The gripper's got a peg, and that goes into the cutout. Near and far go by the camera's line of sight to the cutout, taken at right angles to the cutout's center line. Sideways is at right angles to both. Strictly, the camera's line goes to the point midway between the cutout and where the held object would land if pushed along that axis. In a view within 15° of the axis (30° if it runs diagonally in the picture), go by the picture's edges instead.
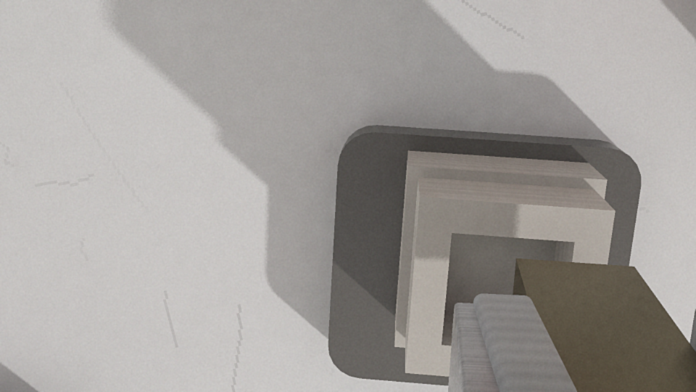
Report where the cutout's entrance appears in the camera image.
(506, 294)

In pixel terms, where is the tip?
(568, 314)

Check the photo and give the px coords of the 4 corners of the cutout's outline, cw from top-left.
(451, 232), (574, 242), (559, 354), (441, 345)

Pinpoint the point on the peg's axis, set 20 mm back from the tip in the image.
(591, 371)

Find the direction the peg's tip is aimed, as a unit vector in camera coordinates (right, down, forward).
[0.11, -0.24, 0.96]

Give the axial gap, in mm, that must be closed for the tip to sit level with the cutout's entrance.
9.3 mm

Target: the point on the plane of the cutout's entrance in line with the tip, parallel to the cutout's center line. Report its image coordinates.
(557, 293)

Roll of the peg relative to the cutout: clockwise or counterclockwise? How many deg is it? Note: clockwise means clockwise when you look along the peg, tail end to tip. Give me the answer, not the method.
counterclockwise, 1.1 degrees

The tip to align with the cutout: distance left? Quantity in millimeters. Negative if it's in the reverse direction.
8.0

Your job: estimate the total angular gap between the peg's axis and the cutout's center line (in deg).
2.4 degrees
